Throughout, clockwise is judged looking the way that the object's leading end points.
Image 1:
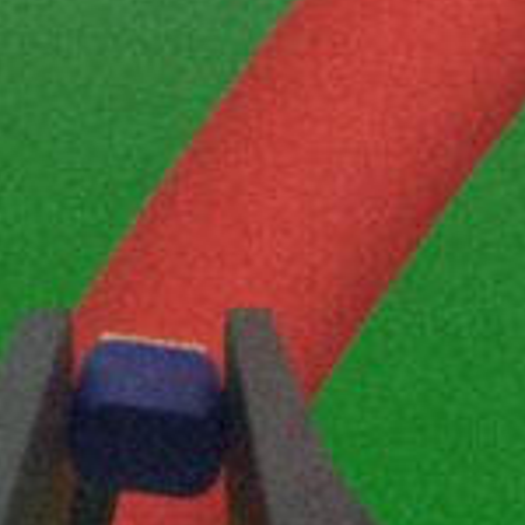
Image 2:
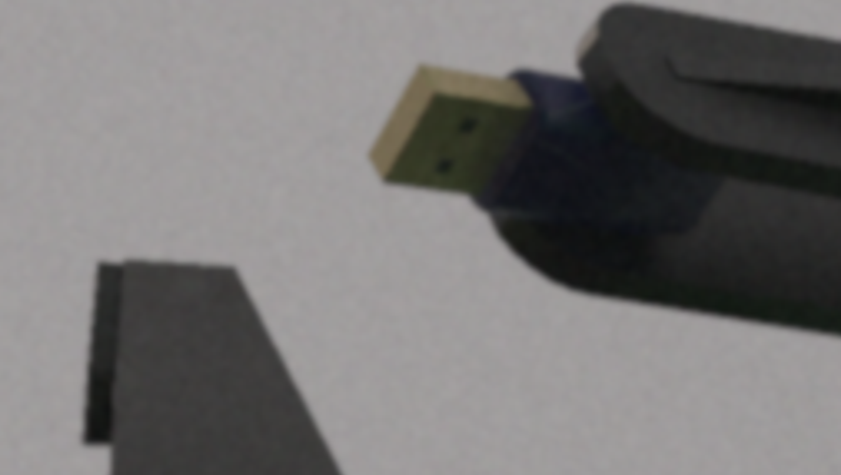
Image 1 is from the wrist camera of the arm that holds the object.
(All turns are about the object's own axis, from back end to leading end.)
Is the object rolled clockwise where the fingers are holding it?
yes
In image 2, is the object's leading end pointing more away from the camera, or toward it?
toward
